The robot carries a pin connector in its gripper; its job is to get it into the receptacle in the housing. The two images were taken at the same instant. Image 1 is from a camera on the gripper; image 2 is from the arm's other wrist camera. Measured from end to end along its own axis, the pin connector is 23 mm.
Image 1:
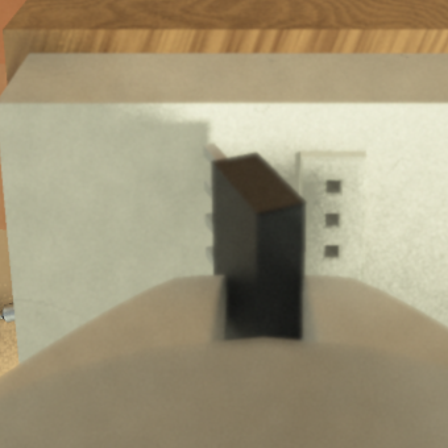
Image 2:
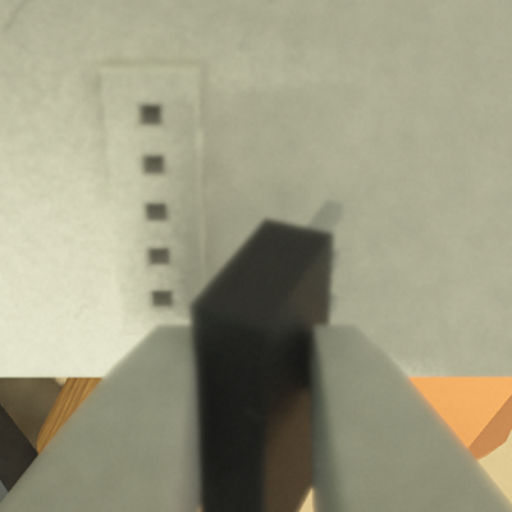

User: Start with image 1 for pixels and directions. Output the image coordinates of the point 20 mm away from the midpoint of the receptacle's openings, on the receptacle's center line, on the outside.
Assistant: [343, 343]
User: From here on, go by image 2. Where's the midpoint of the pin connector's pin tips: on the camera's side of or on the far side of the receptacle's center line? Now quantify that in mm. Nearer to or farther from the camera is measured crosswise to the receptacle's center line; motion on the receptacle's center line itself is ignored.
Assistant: 7 mm to the far side
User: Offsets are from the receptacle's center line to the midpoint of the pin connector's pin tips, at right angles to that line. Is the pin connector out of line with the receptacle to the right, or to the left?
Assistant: right
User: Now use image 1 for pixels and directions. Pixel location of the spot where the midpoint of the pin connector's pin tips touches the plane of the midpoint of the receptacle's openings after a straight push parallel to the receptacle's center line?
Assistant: [211, 204]
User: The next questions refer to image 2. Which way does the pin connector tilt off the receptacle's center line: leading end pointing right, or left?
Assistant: Right
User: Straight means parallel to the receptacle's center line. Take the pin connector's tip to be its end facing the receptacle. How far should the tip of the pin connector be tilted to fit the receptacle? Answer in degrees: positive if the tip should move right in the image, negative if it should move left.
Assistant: -23.8°
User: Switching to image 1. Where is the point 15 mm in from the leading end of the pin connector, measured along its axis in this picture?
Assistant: [254, 275]
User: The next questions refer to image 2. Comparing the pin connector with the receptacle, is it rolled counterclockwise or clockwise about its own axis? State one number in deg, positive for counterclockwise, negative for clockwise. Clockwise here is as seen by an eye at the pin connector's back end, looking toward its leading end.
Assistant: 0.0
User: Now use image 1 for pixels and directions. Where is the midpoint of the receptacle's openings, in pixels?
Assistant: [331, 252]
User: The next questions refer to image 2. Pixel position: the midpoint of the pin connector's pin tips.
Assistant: [329, 299]
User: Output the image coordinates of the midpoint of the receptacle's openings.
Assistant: [156, 213]
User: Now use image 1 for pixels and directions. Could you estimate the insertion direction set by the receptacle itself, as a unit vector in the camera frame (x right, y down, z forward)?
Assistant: [0.00, -0.30, 0.96]
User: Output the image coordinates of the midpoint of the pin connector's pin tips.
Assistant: [210, 217]
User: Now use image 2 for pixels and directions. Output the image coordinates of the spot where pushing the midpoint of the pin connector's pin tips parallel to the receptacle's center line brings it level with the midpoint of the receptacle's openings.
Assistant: [327, 279]
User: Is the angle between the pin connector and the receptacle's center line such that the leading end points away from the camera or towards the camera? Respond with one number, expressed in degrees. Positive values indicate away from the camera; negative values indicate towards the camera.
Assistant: -0.9
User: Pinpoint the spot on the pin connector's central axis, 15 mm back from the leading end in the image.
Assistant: [269, 392]
